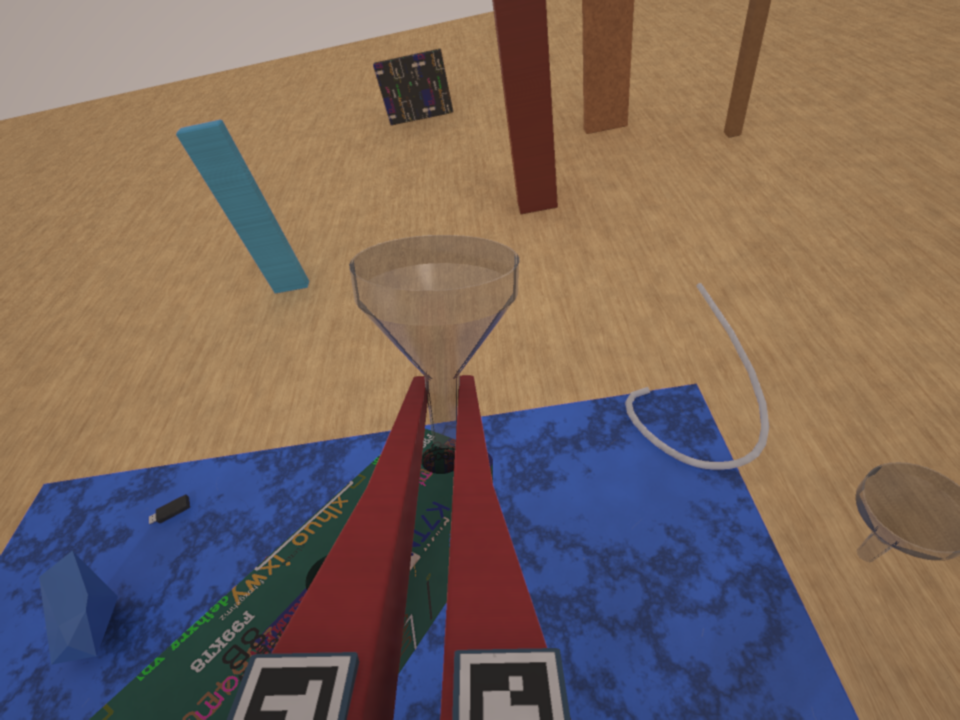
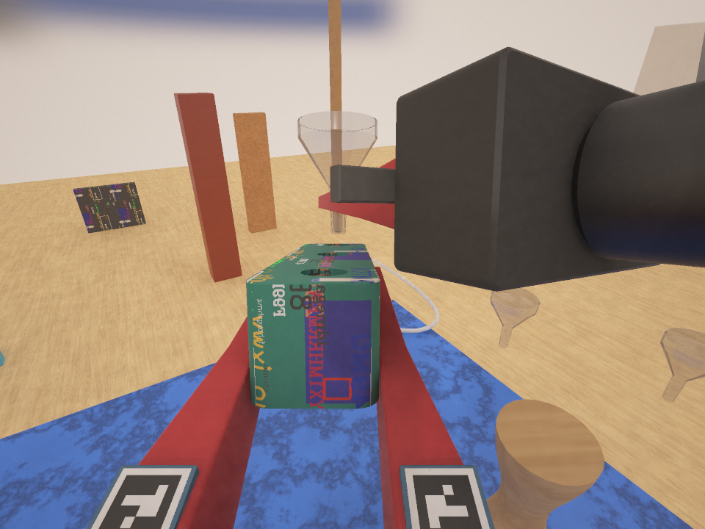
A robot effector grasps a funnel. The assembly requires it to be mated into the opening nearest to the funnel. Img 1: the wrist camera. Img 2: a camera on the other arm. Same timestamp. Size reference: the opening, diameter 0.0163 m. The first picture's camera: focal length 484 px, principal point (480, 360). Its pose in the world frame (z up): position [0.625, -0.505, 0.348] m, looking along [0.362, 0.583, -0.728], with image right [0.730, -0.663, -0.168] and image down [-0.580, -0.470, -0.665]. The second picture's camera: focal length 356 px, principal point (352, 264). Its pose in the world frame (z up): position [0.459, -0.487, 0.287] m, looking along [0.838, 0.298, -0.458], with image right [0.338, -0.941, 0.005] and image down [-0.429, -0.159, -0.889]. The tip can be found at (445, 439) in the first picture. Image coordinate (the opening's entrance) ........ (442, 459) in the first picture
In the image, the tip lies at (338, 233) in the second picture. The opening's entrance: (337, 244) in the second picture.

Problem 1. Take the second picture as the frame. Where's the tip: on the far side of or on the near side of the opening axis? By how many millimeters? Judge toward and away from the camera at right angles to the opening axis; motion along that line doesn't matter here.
3 mm to the far side

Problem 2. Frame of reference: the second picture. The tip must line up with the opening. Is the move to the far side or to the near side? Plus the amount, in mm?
3 mm to the near side

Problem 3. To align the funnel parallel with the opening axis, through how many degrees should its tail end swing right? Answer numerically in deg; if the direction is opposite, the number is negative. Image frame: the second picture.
0
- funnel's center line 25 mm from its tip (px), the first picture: (442, 384)
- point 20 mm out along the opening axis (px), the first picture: (439, 417)
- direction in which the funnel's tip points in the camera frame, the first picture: [0.01, 0.86, 0.51]
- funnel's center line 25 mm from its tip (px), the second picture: (338, 194)
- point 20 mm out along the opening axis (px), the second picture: (337, 214)
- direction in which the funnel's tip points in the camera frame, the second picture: [0.00, 0.99, 0.14]
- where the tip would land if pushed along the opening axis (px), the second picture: (338, 244)
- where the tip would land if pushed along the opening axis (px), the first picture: (446, 454)
